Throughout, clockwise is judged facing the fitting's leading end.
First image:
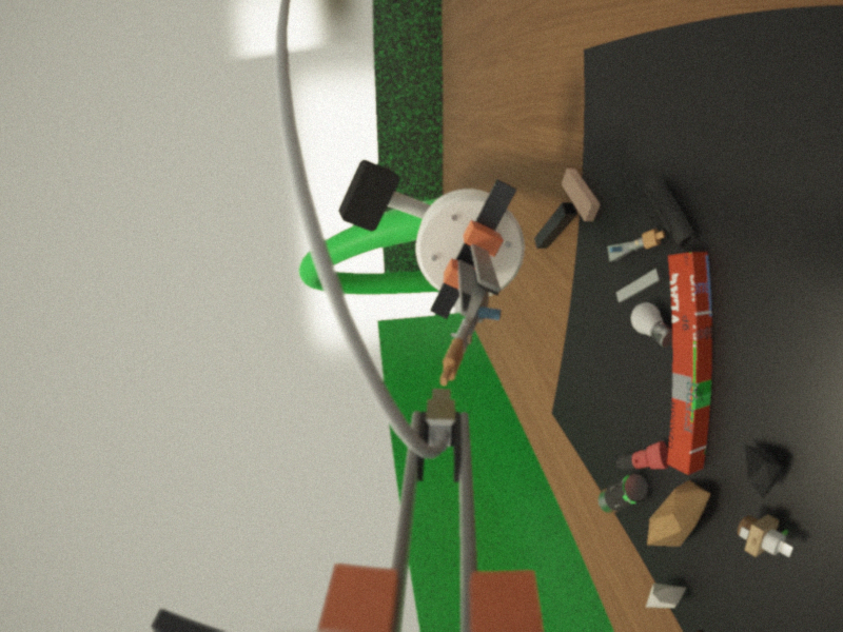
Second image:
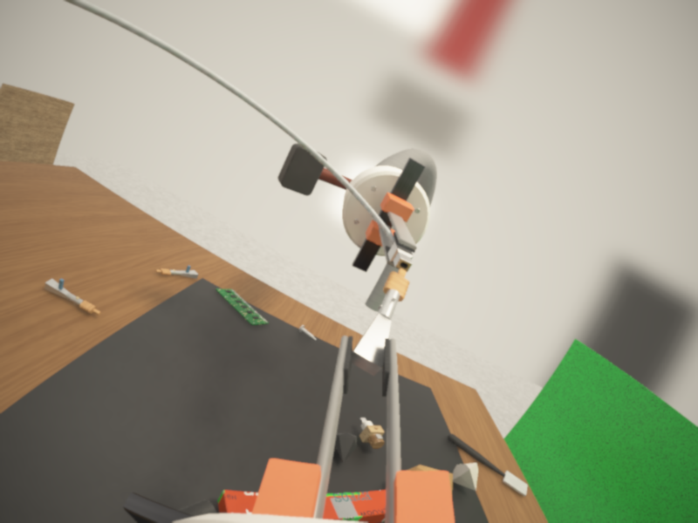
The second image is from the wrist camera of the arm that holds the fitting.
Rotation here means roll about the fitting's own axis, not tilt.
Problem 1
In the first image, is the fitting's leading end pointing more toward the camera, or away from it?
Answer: Toward
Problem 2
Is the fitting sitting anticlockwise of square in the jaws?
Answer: Yes
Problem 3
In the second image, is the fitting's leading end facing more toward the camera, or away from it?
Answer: Away
